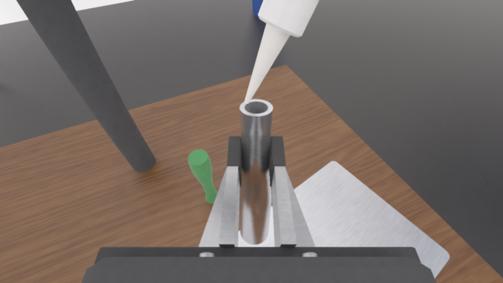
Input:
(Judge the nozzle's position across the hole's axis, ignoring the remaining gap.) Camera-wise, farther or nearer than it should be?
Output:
Farther
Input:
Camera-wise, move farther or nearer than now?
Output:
Nearer
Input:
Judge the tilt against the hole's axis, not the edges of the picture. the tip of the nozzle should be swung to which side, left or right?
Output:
right
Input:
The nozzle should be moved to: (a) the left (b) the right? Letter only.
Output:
b
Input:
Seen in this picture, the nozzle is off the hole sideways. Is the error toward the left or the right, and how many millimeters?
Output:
Toward the left, 4.6 mm
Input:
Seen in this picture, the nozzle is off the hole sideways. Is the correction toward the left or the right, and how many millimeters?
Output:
Toward the right, 4.6 mm
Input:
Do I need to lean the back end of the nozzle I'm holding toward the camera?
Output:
Yes.
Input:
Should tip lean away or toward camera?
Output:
away
